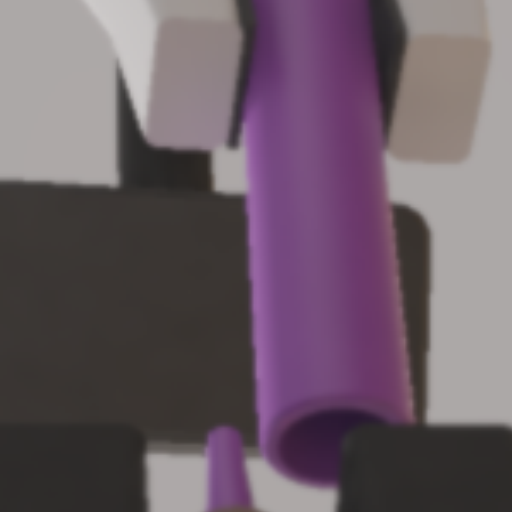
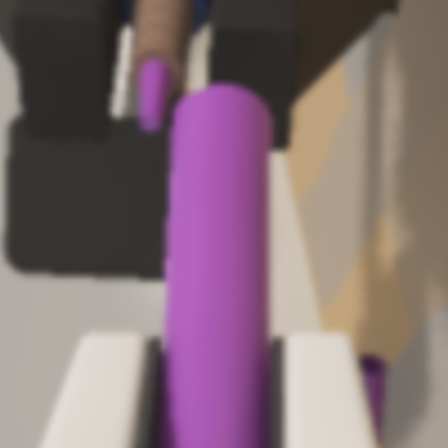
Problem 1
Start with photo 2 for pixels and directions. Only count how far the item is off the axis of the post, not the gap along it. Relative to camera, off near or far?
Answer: Near

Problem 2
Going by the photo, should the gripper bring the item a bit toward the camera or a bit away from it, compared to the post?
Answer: A bit away from the camera, 3.1 mm.

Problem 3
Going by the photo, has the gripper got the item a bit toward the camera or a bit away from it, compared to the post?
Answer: A bit toward the camera, 3.1 mm.

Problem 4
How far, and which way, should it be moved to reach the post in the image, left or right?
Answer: 7.4 mm left

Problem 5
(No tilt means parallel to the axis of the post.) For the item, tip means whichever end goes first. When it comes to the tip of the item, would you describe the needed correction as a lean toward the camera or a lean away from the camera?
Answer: Away

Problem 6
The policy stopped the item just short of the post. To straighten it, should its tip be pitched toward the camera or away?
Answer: Its tip should be pitched away from the camera.

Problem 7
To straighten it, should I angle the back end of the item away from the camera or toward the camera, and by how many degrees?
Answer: Toward the camera, 9 degrees

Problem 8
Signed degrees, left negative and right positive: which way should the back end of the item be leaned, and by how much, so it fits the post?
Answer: -2°

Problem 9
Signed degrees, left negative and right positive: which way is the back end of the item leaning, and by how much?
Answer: +2°
